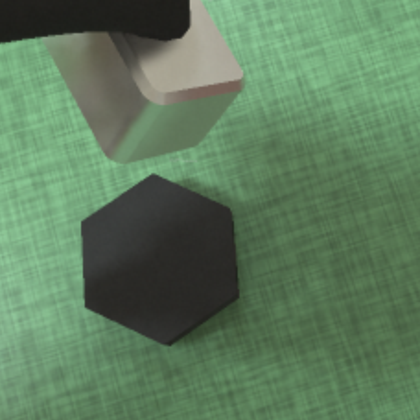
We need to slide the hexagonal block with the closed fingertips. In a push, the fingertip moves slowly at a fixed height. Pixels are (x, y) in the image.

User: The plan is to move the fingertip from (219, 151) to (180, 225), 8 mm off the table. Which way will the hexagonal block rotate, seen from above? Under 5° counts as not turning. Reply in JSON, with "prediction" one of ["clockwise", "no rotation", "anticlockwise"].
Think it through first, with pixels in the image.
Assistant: In the image, it goes mostly down.
The center of mass is at (161, 260).
The push's line passes through the center of mass.
Pushing down, through the center of mass, slides it with almost no turn.
Answer: {"prediction": "no rotation"}
